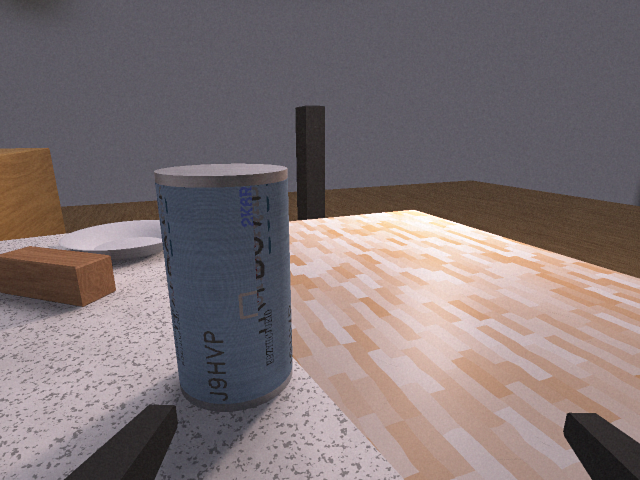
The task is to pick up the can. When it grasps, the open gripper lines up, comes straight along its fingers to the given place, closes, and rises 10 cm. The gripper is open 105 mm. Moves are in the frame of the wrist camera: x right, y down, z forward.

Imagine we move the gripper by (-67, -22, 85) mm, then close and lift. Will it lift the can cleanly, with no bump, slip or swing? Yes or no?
No
